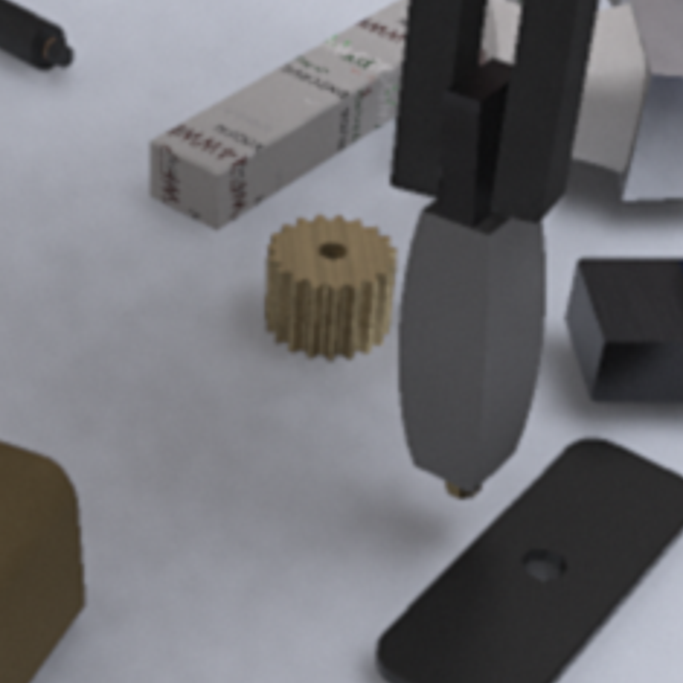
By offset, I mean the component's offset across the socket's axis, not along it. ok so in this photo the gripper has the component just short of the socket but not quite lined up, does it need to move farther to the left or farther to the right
farther to the right

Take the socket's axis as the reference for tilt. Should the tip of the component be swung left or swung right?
It should be swung left.

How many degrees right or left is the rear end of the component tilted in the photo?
5° left.

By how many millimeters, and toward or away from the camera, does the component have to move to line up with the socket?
8.9 mm toward the camera.

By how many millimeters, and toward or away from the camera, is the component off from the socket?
8.9 mm away from the camera.

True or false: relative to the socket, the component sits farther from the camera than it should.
True
